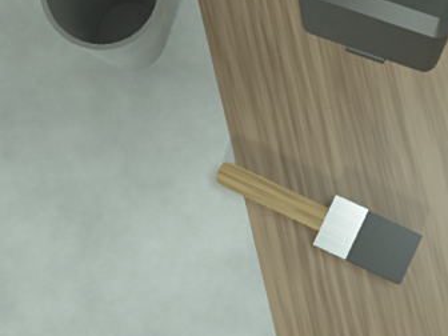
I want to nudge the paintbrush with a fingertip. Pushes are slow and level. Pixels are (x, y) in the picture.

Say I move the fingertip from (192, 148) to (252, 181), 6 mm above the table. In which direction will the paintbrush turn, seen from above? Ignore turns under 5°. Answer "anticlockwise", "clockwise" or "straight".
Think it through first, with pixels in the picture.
In the picture, it goes mostly right.
The center of mass is at (329, 222).
The push's line passes through the center of mass.
Pushing right, through the center of mass, slides it with almost no turn.
Answer: straight
